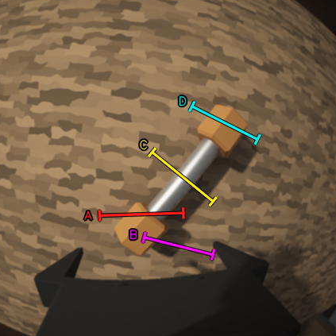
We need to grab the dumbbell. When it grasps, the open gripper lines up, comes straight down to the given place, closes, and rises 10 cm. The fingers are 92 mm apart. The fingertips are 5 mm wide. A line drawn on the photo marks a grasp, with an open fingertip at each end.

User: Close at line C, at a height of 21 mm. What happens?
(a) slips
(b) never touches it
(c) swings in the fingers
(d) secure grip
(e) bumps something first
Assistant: d
